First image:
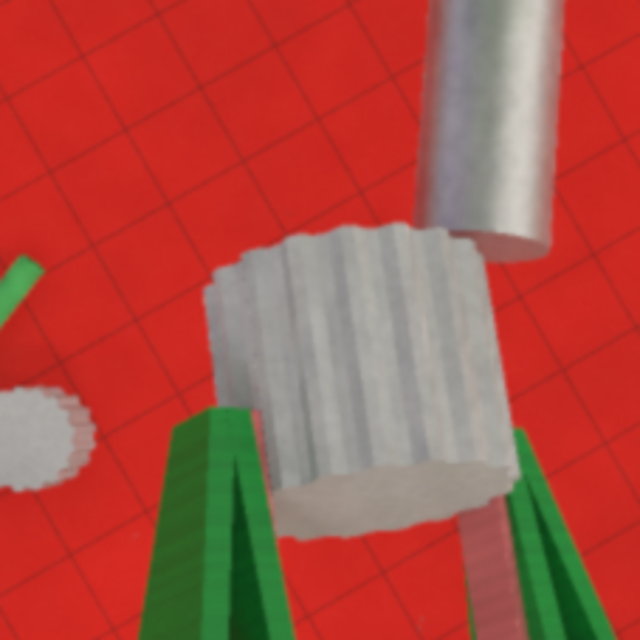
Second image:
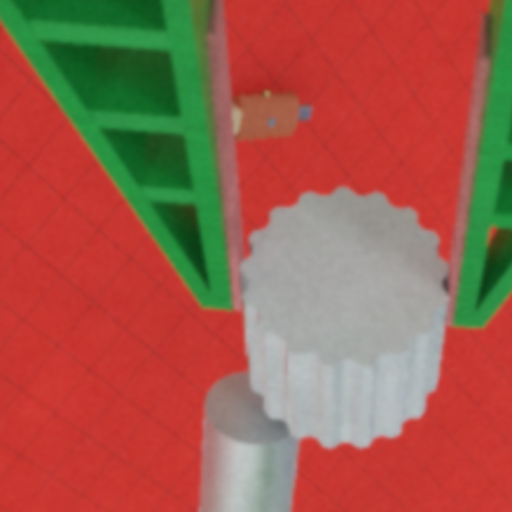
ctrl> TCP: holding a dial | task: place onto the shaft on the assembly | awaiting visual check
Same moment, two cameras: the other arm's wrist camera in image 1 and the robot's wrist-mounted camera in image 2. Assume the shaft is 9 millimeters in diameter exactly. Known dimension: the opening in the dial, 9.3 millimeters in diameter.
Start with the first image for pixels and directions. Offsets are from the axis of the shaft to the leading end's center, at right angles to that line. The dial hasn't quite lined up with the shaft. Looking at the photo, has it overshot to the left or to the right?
It has overshot to the left.
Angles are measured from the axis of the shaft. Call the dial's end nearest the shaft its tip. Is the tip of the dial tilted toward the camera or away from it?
away
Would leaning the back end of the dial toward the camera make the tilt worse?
Yes
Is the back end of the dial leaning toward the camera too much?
Yes
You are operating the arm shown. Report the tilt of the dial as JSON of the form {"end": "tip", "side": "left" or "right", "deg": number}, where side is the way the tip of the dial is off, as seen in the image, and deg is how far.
{"end": "tip", "side": "left", "deg": 12}
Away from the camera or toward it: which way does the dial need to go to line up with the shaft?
away
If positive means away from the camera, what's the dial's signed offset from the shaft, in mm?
-2 mm
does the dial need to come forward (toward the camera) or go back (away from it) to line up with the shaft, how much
back, 2 mm
